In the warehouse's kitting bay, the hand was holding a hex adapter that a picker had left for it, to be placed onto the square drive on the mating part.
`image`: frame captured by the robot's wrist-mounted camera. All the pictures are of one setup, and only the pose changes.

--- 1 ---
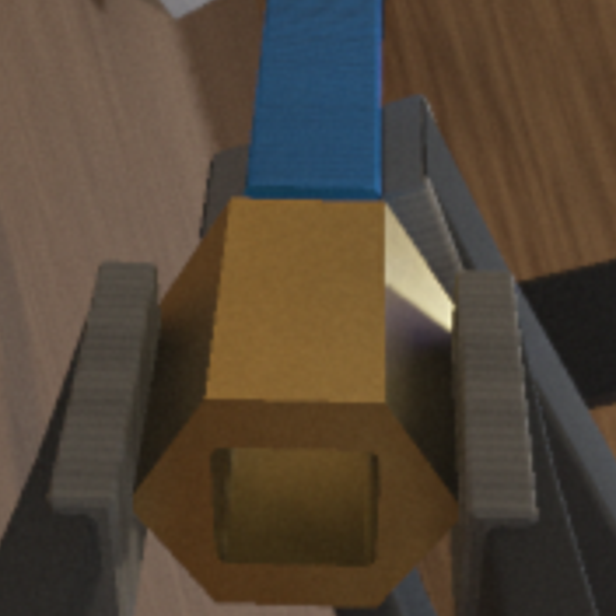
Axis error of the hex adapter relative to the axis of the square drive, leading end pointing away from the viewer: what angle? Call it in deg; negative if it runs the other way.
0.0
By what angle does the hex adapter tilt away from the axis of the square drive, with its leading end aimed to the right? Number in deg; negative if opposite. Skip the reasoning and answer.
0.0

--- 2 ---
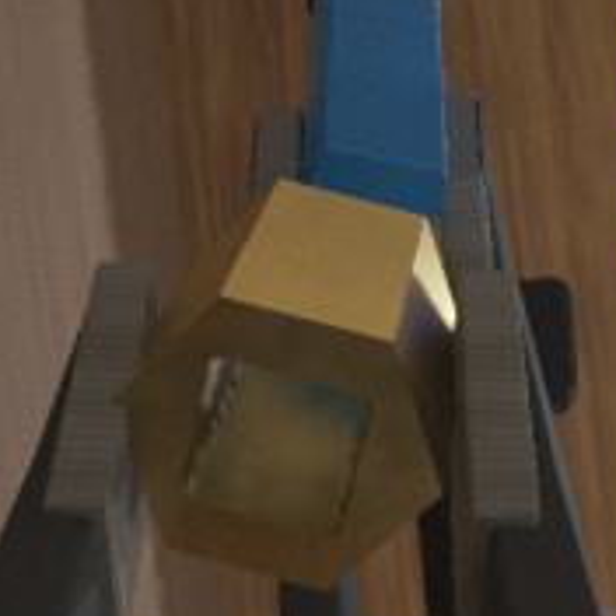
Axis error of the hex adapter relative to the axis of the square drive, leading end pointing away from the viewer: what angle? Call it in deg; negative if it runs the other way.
14.6
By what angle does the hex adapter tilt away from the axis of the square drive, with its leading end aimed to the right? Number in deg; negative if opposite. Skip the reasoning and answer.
7.2

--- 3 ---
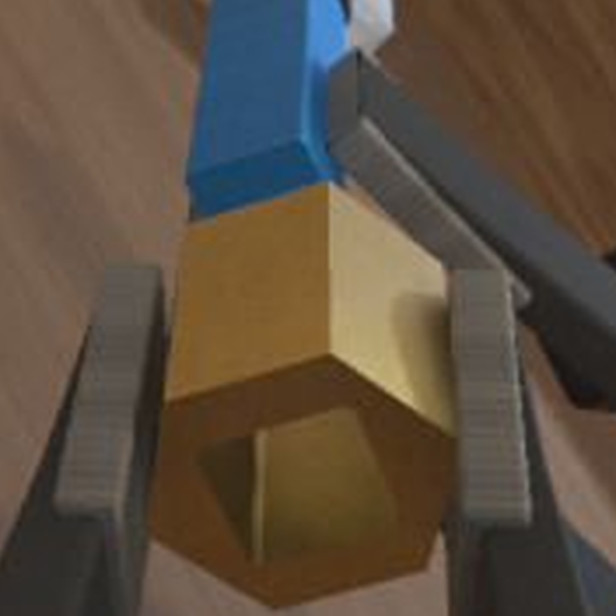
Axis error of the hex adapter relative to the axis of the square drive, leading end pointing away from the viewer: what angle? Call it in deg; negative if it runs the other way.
2.7
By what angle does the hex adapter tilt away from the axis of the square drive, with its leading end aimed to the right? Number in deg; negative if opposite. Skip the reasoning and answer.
-0.9

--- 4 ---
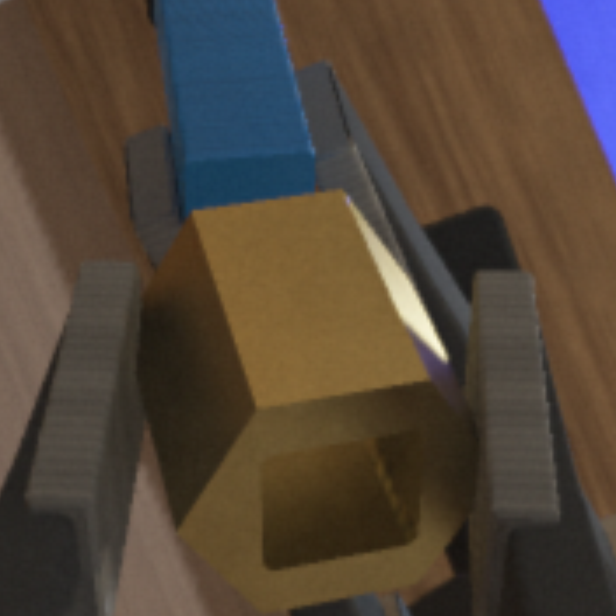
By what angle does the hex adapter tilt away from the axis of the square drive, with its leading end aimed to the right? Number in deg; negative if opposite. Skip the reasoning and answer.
-5.9

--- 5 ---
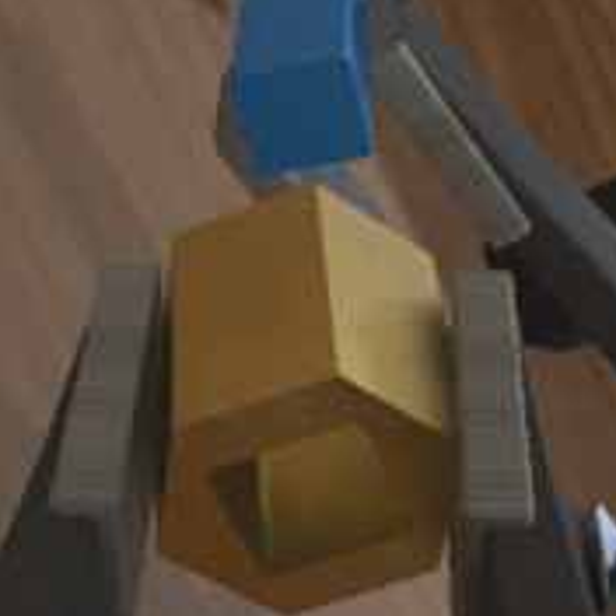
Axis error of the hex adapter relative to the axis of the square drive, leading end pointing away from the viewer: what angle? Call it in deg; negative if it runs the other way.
1.8
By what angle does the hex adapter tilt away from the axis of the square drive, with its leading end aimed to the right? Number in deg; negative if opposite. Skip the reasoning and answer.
-5.6

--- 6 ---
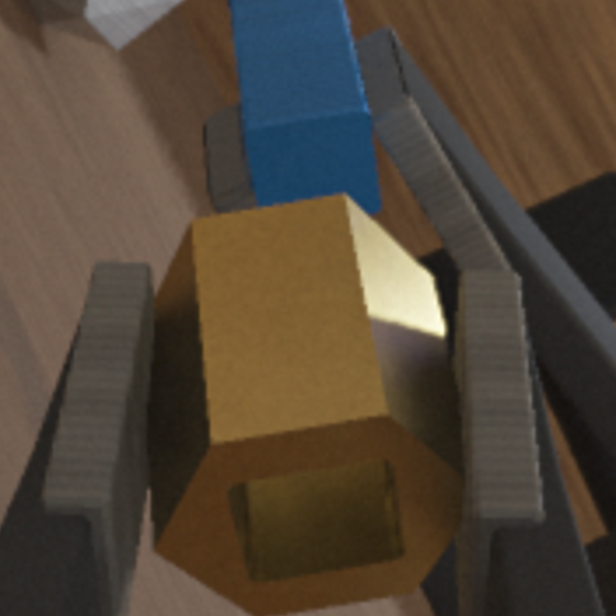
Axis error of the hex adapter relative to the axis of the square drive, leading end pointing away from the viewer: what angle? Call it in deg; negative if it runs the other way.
-6.0
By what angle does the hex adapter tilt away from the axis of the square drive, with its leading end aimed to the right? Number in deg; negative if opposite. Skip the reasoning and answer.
-0.4

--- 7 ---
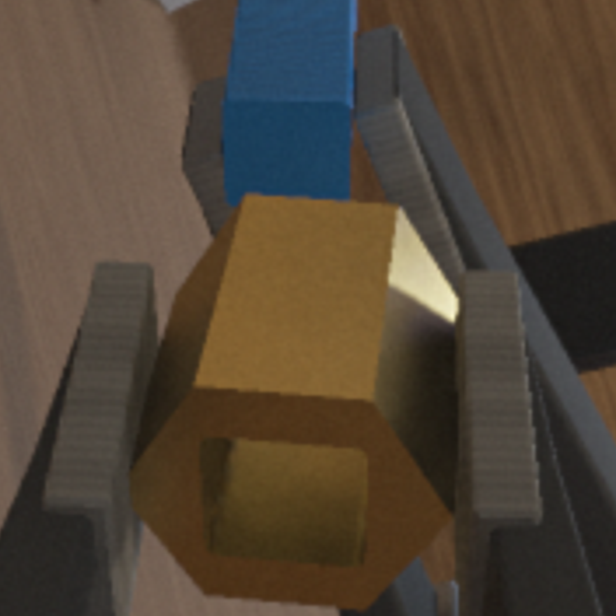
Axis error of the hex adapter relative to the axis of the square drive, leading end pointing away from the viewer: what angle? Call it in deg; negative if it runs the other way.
0.1
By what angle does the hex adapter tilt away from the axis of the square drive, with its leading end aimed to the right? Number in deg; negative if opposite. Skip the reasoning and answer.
4.7

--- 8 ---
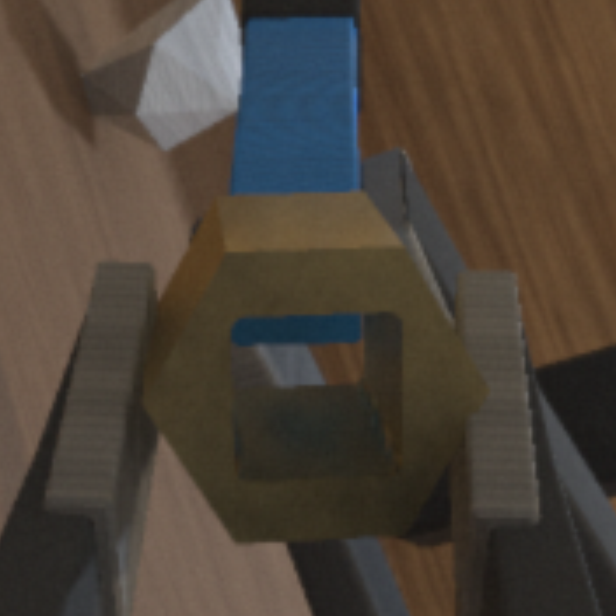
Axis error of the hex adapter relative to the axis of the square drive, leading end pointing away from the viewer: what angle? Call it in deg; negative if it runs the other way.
20.7
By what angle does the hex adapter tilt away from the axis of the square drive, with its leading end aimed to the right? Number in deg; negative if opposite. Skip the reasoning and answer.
-4.8
